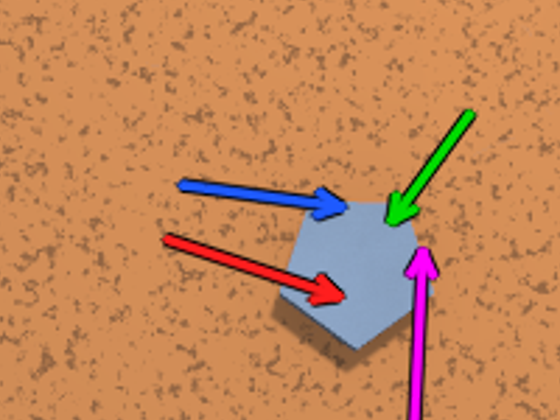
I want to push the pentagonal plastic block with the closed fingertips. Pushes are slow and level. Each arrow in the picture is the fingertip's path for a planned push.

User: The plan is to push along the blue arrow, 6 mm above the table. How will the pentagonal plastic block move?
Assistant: It slides, and turns clockwise by about 25° (seen from above).
